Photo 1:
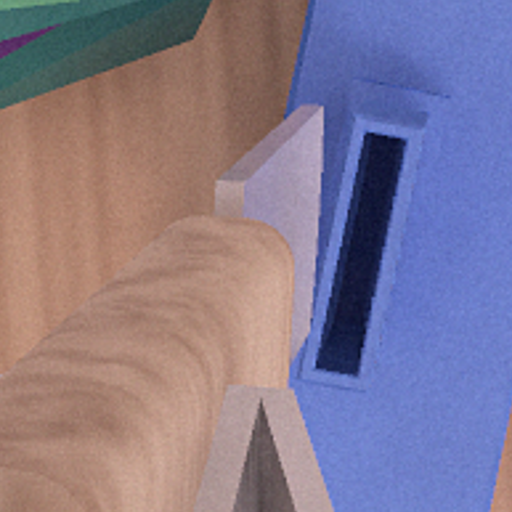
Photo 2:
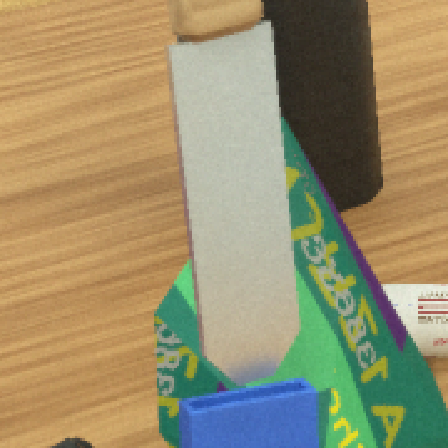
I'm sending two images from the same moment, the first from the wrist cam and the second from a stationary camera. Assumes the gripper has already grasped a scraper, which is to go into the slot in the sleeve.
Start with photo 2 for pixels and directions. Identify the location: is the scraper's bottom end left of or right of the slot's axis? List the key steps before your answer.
Tip at (255,379), slot at (247,394)
Gap along the axis ≈ 0.4 mm
Pushed straight in, it lands at (255,381)
Its miss has a component of 8.0 px right
Scale that way ≈ 5.18 px/mm
Offset = 8.0 / 5.18 = 1.5 mm
Answer: right
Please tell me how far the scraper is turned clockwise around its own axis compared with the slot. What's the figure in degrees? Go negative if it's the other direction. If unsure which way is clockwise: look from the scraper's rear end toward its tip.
-8
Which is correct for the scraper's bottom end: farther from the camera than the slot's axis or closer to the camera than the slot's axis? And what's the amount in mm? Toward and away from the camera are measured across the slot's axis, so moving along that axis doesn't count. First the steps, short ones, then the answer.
Tip at (255,379), slot at (247,394)
Gap along the axis ≈ 0.4 mm
Pushed straight in, it lands at (255,381)
Its miss has a component of 12.4 px farther from the camera
Scale that way ≈ 2.03 px/mm
Offset = 12.4 / 2.03 = 6.1 mm
Answer: 6.1 mm farther
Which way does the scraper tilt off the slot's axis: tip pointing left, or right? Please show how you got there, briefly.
Tip at (255,379)
50 mm back along its center line: (228,132)
If it were straight, that would be at (248,131)
The difference has a component of 19.4 px left
At about 5.46 px/mm, that's 19.4 / 5.46 = 3.6 mm
Its rear end leans asin(3.6 / 50) = 4° that way, so its tip points right
Answer: right
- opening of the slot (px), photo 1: (360,253)
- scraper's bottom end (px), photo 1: (314,206)
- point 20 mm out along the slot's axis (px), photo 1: (352,273)
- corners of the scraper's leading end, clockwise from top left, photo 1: (311,165), (322,166), (316,248), (306,247)
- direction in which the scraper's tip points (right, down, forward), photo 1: [-0.05, 0.01, 1.00]
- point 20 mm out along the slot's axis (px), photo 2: (244,297)
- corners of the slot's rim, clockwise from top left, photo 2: (188,400), (299,380), (307,387), (195,408)
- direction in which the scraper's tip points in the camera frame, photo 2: [0.17, 0.89, 0.43]
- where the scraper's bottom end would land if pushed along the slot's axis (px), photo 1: (314,206)
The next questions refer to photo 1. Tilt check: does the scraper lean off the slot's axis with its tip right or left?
right
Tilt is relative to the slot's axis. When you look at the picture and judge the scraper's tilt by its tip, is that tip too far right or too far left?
The tip is too far right.
